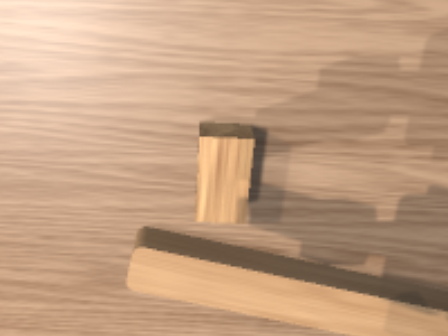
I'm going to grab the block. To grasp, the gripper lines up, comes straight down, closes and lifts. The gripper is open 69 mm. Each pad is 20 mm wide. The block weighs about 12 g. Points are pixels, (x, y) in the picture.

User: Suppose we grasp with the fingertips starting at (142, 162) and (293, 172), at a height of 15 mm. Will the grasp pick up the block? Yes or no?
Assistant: Yes
